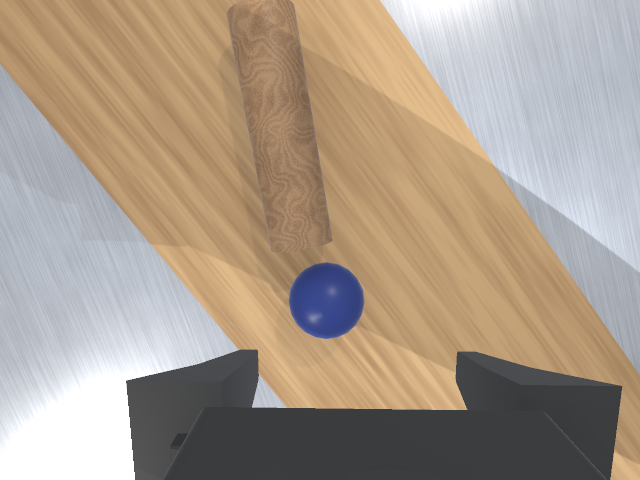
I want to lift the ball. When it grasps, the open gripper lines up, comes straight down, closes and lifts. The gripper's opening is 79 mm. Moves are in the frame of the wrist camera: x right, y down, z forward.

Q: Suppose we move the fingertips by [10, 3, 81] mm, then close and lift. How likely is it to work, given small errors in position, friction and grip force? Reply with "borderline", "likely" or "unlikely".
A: borderline
